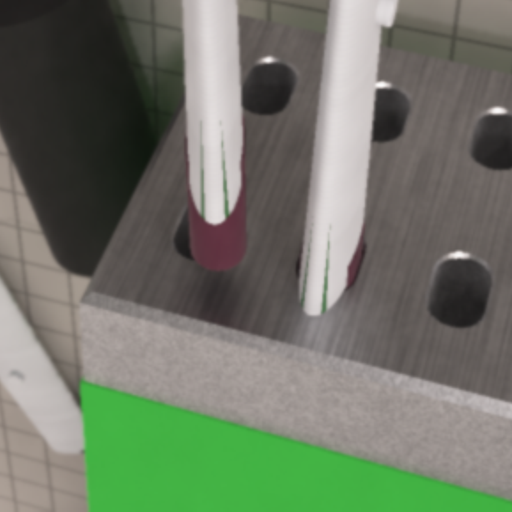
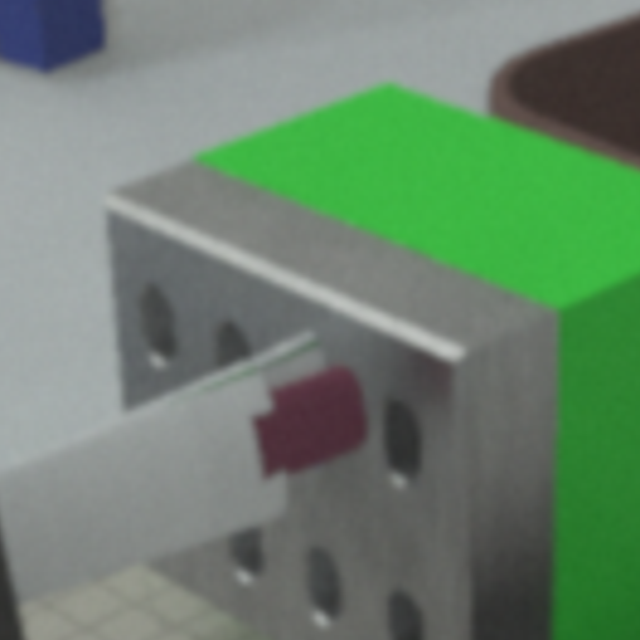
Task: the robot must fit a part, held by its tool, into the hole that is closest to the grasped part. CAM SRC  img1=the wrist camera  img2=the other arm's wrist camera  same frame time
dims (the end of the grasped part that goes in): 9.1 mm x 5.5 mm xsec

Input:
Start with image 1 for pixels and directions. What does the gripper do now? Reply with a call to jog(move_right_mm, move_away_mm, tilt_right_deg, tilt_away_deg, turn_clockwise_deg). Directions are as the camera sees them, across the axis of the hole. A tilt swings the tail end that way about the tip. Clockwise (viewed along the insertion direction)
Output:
jog(-1.3, 5.4, 2, 3, 17)
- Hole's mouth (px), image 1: [206, 225]
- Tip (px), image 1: [219, 235]
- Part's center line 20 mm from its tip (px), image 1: [213, 97]
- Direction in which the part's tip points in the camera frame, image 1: [0.02, 0.72, 0.69]
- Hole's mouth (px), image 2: [400, 442]
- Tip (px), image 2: [348, 406]
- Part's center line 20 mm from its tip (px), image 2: [202, 463]
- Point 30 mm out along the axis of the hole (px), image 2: [177, 546]
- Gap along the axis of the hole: 0.005 m
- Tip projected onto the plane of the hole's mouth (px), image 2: [380, 392]
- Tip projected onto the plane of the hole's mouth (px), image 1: [218, 265]
